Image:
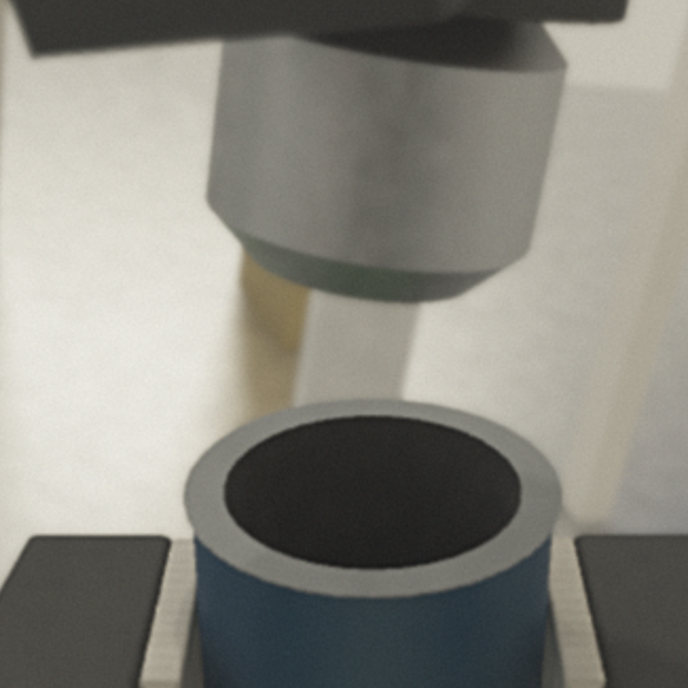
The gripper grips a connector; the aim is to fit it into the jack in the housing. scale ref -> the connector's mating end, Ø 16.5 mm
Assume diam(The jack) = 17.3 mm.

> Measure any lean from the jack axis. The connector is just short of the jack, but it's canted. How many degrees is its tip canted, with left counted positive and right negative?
+8.9°

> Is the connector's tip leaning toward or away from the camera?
It's leaning toward the camera.

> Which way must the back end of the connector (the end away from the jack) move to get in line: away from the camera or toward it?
Toward it

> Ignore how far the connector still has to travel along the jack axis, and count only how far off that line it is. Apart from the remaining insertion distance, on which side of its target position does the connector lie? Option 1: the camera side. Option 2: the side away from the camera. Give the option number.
1

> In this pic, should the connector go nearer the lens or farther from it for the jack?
Farther
